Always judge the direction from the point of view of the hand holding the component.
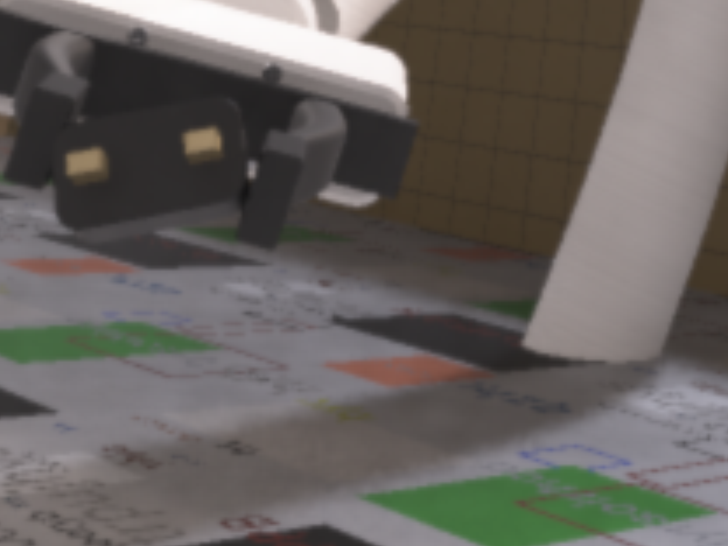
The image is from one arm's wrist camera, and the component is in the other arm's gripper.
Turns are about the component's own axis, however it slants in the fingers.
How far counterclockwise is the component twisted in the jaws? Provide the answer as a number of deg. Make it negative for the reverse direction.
-24
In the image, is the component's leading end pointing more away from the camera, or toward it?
toward
